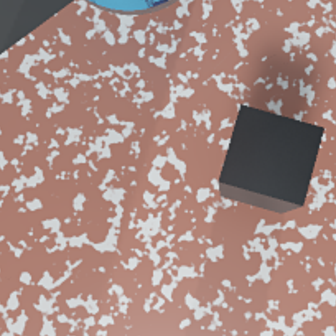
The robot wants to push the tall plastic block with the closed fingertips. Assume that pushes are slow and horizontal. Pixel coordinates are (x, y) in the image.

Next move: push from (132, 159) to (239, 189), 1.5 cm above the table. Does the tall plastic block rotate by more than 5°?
Yes.
